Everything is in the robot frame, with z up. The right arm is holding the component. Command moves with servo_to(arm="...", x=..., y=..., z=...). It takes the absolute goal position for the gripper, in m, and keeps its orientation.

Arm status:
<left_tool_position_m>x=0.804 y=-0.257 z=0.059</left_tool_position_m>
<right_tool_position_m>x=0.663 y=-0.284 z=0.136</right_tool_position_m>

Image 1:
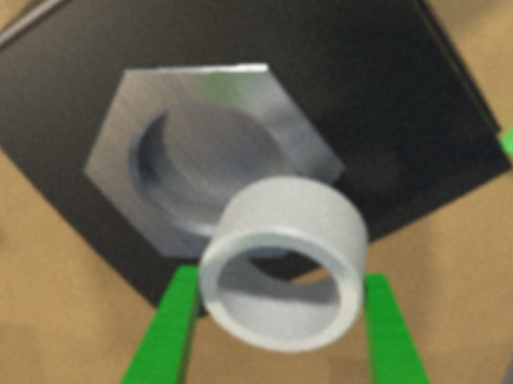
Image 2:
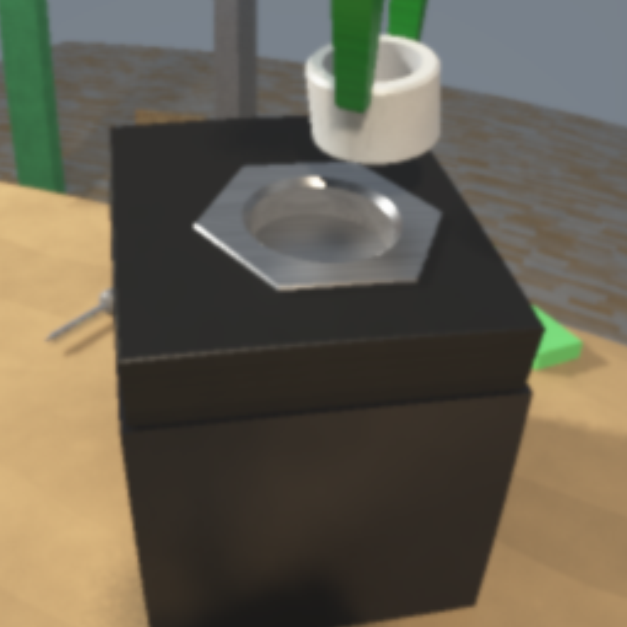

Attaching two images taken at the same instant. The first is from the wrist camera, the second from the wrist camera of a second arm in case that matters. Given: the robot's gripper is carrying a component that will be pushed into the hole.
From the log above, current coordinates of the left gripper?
x=0.804 y=-0.257 z=0.059
